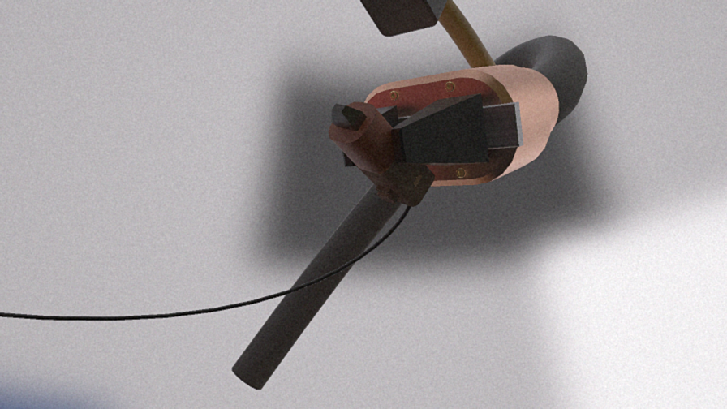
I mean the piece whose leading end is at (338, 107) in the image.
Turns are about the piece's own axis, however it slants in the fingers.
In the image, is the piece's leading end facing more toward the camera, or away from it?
Toward
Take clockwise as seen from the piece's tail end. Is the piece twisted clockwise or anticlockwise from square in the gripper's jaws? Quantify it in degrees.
17 deg anticlockwise
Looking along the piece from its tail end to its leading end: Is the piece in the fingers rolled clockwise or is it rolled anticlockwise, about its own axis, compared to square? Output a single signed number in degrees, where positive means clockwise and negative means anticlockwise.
-17
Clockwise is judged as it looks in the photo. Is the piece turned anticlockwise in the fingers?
No
